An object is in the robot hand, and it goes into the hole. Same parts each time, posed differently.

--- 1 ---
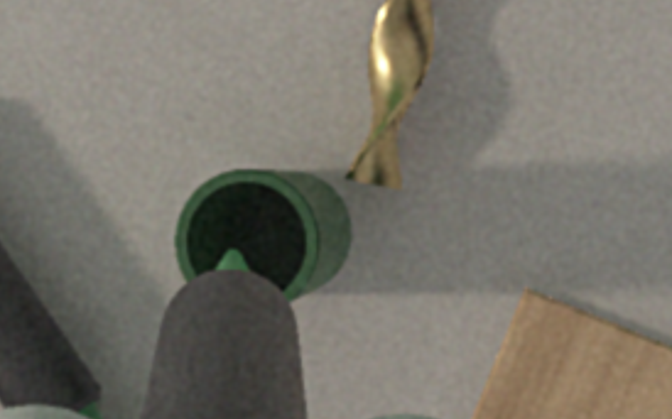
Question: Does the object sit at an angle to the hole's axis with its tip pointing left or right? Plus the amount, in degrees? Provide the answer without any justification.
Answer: Left, 10 degrees
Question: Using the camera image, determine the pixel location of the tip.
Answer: (233, 257)

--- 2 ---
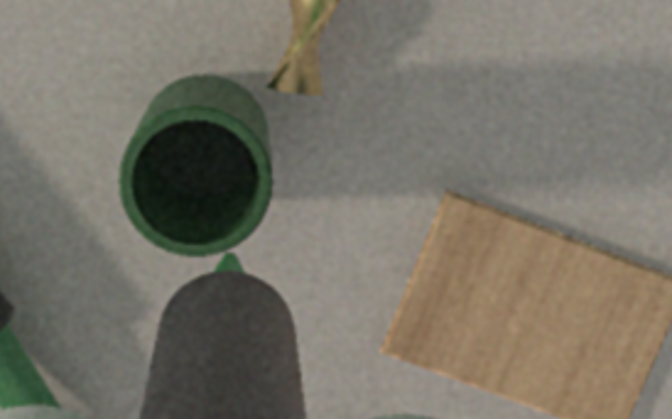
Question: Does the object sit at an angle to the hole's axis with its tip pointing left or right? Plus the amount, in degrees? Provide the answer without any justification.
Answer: 0 degrees
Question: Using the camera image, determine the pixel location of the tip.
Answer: (229, 259)

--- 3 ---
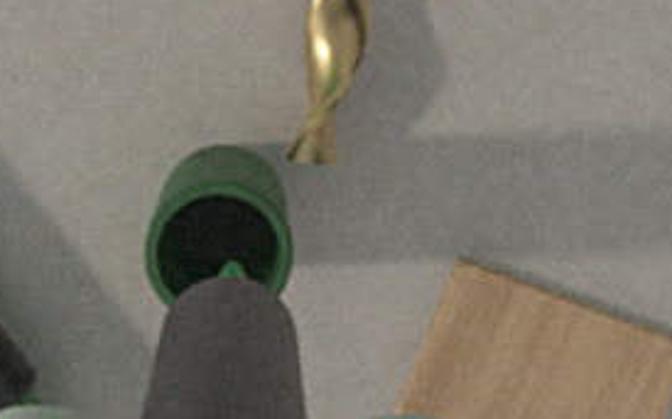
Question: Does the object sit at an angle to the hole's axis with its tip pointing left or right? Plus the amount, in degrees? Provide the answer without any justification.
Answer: 0 degrees
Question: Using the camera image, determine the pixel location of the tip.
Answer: (232, 269)

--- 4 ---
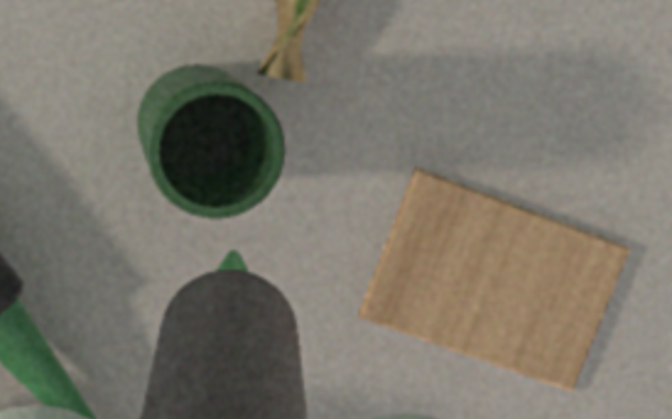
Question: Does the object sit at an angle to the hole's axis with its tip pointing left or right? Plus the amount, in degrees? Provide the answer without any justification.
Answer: Right, 6 degrees
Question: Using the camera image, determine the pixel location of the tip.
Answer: (233, 257)
